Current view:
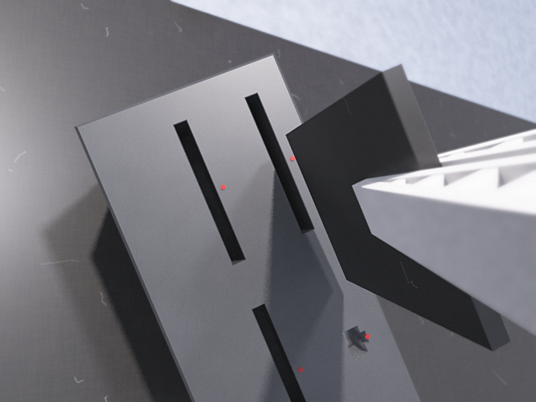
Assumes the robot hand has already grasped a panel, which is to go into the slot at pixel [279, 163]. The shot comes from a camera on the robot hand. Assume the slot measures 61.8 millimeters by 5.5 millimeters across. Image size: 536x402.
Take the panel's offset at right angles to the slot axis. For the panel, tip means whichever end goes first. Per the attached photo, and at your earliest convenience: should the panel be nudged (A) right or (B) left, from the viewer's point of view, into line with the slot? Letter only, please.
B
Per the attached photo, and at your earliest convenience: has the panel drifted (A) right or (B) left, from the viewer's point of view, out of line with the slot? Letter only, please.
A
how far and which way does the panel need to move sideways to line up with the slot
13.4 mm left
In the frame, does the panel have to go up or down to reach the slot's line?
It has to go up in the frame.
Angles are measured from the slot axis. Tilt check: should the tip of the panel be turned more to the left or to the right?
right
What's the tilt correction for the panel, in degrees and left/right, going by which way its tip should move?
2° right
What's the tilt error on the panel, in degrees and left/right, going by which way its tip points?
2° left
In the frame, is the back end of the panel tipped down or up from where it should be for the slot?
down
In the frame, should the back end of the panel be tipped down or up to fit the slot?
up
